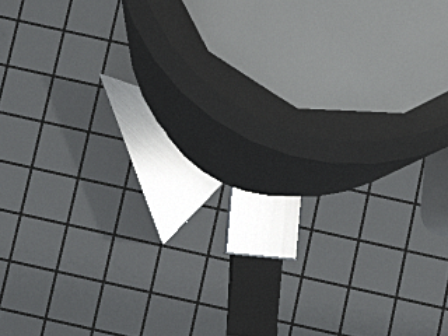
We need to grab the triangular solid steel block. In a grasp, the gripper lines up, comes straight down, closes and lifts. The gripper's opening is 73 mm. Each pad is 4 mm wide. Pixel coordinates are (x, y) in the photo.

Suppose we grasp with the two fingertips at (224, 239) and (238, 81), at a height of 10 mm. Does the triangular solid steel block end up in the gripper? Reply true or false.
false
